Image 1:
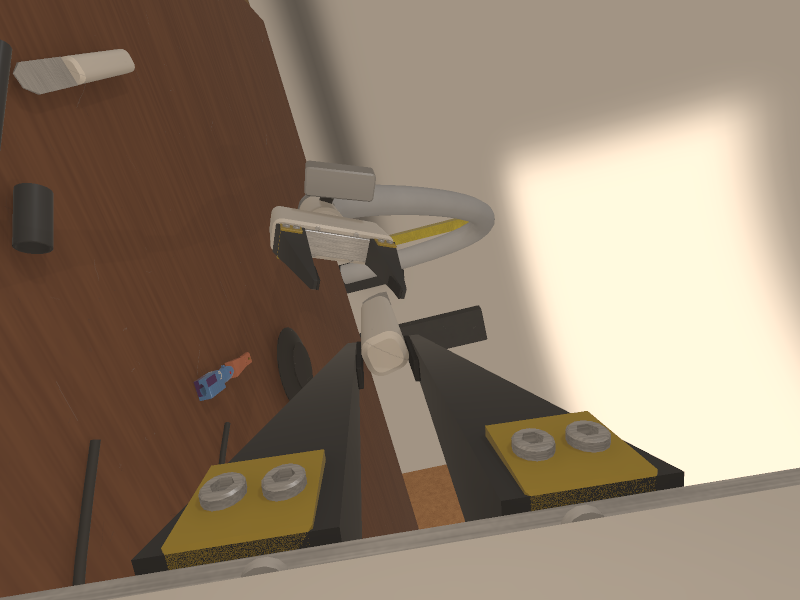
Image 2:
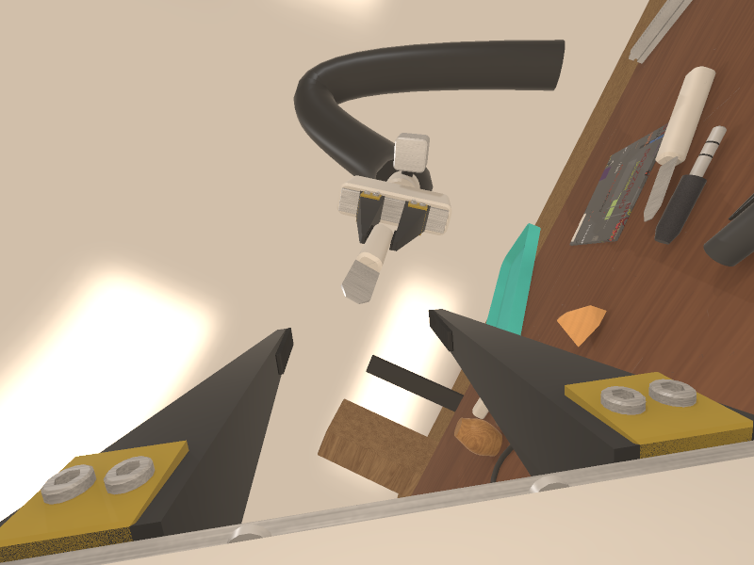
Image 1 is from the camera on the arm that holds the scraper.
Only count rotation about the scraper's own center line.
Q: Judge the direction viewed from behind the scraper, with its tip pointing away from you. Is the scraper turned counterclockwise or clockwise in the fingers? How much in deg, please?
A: counterclockwise, 18 deg
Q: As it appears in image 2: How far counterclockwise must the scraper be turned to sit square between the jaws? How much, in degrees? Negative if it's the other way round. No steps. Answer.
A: 18
